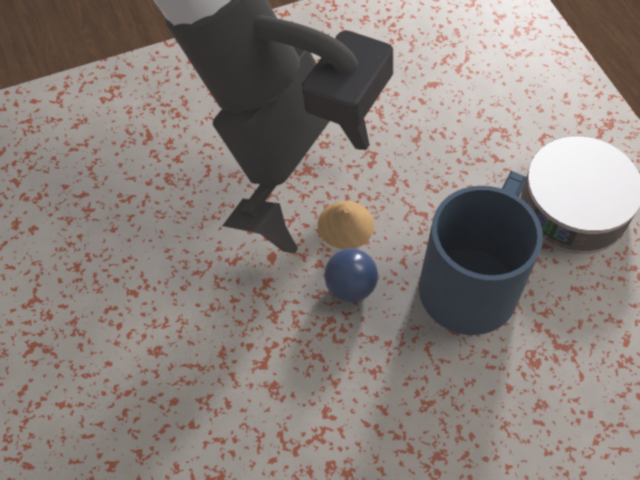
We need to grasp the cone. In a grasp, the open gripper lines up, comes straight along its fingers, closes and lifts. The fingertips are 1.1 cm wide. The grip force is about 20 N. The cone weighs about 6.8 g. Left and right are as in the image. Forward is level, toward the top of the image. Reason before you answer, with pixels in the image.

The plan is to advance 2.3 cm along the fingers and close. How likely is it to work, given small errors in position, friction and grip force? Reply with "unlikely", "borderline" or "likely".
Open fingertips: (306, 268) and (372, 171)
Their height above the table: 1.1 cm
Way in: clear.
The fingers overlap it by 0.8 cm from their tips.
They meet a corner or a slope.
That's too steep for friction to hold.
Answer: unlikely
